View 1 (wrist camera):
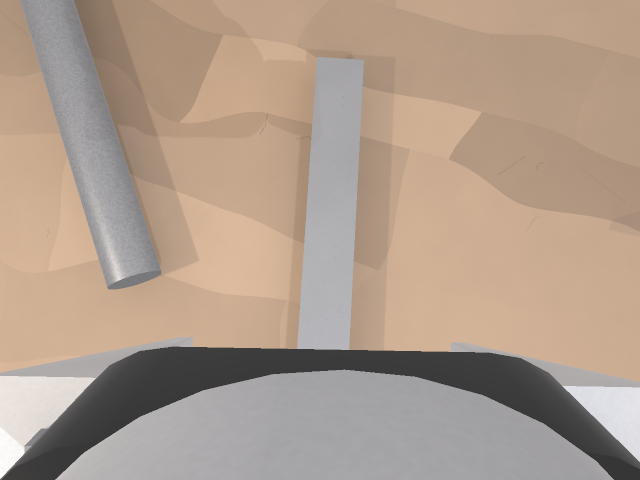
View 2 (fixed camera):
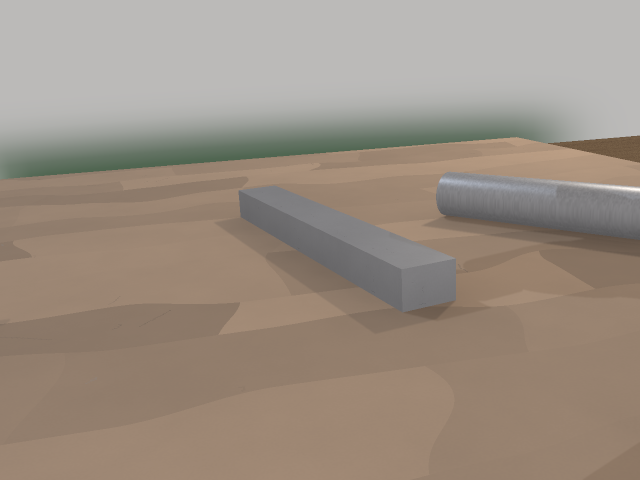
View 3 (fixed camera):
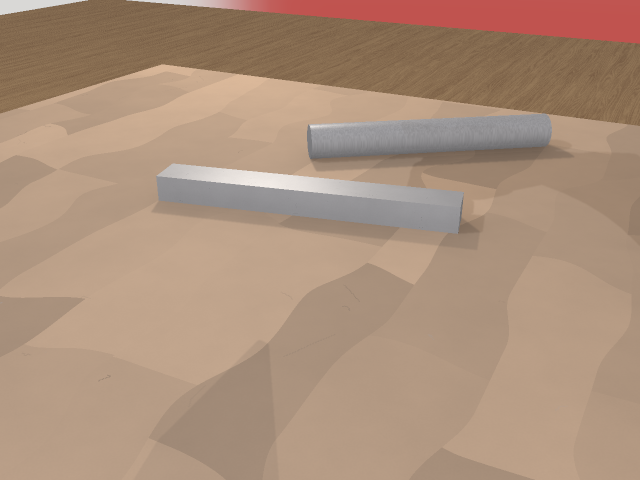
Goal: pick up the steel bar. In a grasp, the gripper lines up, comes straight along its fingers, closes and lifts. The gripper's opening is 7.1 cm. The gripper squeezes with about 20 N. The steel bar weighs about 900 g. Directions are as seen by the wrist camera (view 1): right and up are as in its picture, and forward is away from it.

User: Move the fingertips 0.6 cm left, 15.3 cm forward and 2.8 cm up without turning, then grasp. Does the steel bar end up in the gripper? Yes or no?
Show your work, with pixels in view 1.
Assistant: Open fingertips: (248, 241) and (371, 243)
Their height above the table: 0.4 cm
Way in: clear.
The fingers overlap it by 1.7 cm from their tips.
Width at the pads: 2.7 cm
Once gripped, the pads press on it head-on.
Weight: about 900 g
Center of mass: (328, 245)
The pads can hold that.
Answer: Yes
